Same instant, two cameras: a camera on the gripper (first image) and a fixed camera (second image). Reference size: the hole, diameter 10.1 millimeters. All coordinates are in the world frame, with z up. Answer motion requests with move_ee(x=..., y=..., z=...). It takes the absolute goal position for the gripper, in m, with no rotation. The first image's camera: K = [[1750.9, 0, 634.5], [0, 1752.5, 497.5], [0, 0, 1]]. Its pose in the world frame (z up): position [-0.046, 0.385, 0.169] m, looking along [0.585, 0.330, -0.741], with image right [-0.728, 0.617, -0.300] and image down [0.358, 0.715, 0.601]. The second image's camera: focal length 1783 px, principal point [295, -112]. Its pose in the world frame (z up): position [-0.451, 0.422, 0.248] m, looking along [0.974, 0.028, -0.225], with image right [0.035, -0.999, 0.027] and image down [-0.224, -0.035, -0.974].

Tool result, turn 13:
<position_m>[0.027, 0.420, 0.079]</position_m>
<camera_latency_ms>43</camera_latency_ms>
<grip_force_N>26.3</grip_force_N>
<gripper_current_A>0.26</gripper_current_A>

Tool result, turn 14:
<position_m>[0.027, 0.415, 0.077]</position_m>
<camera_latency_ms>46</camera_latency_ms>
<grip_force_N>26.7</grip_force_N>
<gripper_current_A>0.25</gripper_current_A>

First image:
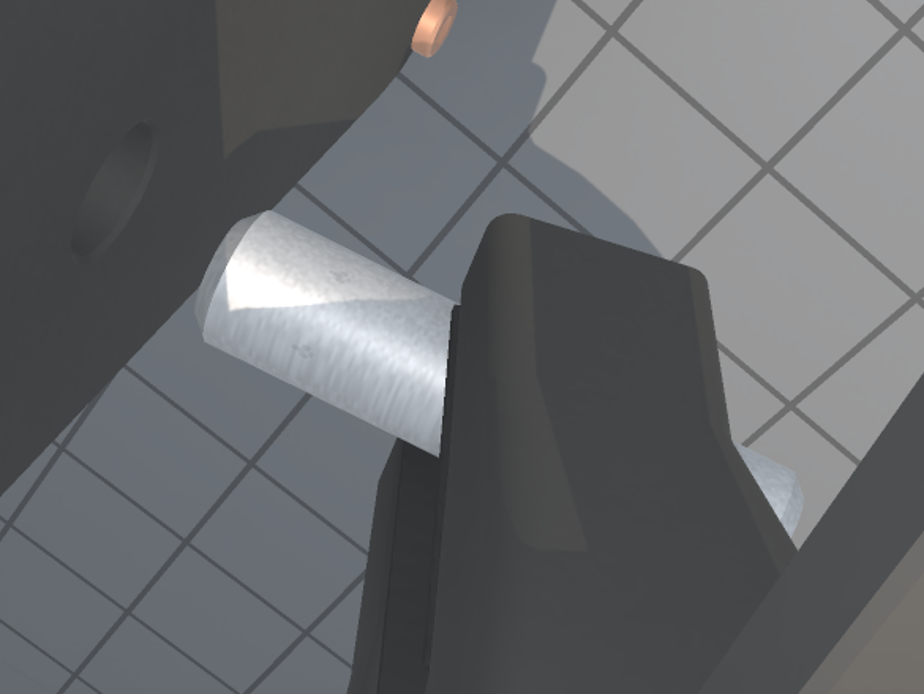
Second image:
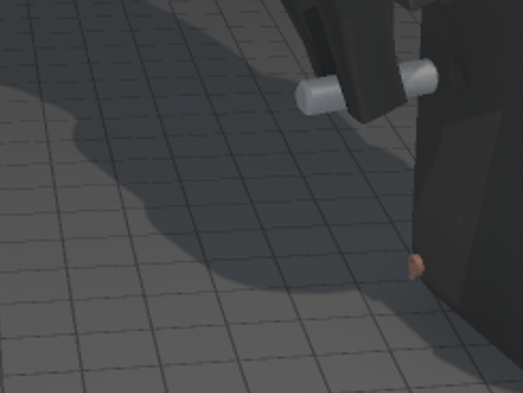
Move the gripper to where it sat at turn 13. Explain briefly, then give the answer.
Now at [0.027, 0.415, 0.077]
Move by [0.000, 0.005, 0.002]
x: 0.027 + 0.000 = 0.027
y: 0.415 + 0.005 = 0.420
z: 0.077 + 0.002 = 0.079
=> move_ee(x=0.027, y=0.420, z=0.079)

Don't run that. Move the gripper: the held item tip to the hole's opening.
move_ee(x=0.030, y=0.407, z=0.076)

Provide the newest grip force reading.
26.7 N
